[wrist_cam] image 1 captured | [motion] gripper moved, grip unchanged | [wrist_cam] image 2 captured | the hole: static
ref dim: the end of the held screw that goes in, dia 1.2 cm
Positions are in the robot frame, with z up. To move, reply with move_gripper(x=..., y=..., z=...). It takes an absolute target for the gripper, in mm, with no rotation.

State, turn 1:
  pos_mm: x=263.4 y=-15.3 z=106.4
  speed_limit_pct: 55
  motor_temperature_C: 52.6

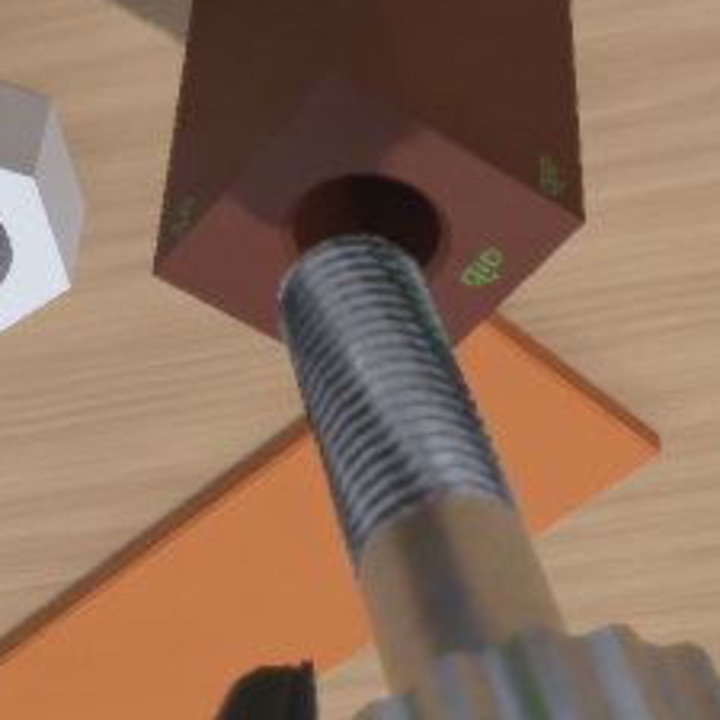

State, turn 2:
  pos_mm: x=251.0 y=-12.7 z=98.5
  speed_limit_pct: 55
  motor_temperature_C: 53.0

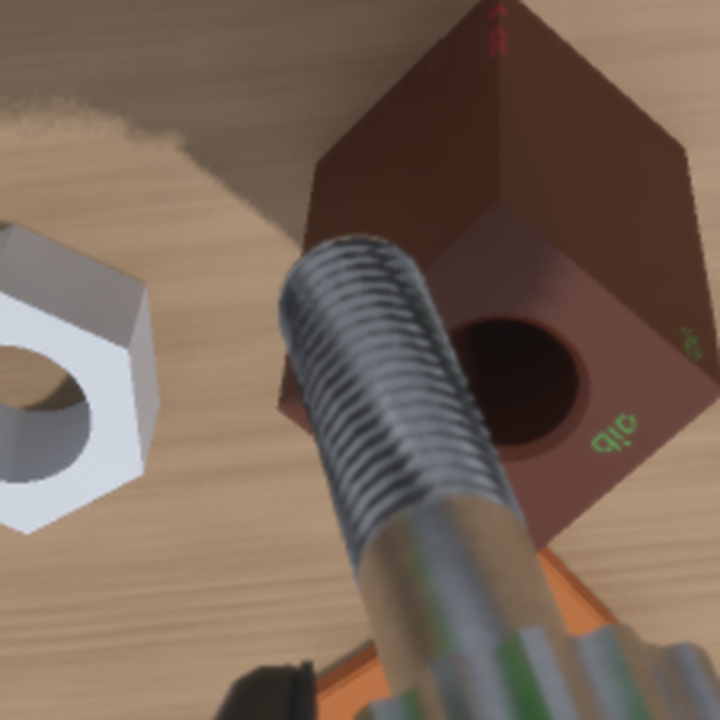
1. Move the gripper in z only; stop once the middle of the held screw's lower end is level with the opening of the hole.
move_gripper(x=251.0, y=-12.7, z=93.2)
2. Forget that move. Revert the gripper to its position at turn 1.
move_gripper(x=263.4, y=-15.3, z=106.4)
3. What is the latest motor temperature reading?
53.0 C
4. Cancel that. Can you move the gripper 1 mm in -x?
move_gripper(x=250.0, y=-12.7, z=98.5)
